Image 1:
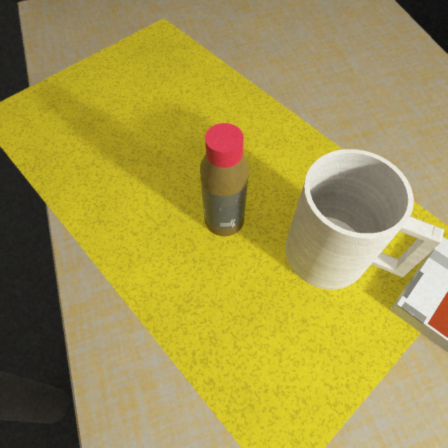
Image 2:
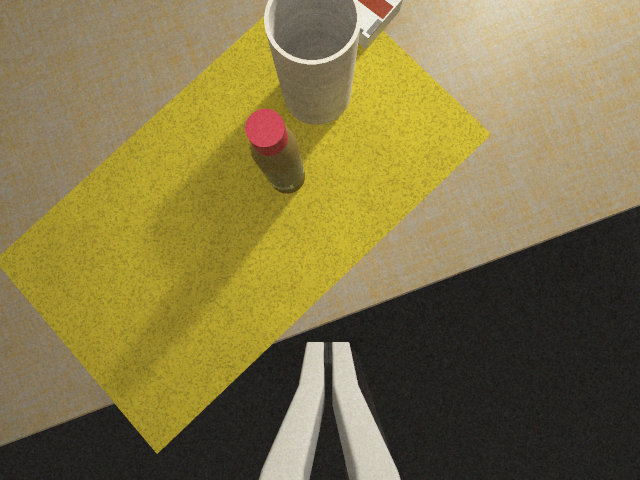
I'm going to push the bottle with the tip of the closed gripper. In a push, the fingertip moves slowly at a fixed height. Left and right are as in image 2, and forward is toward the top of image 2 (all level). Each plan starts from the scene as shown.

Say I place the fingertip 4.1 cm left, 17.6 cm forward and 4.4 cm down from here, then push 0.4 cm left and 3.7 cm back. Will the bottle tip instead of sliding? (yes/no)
yes

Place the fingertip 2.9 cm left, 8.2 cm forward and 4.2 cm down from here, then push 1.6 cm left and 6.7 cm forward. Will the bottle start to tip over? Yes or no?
Yes

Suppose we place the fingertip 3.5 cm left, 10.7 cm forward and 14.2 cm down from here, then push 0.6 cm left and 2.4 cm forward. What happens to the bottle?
It slides along, and stays upright.

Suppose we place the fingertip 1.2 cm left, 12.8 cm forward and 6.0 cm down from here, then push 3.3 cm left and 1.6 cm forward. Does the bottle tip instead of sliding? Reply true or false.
true

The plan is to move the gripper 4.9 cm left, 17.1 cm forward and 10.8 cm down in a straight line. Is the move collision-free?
No.

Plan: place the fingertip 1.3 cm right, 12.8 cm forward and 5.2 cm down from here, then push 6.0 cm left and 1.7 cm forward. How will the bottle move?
It starts to tip over.
